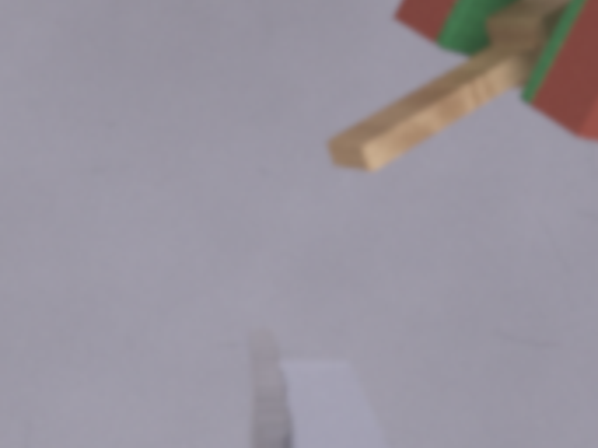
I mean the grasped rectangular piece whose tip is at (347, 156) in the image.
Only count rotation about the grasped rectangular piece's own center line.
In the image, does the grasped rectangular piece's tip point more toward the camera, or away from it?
Toward
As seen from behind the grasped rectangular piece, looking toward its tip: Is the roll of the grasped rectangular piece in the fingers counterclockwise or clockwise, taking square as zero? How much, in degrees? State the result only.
29° clockwise
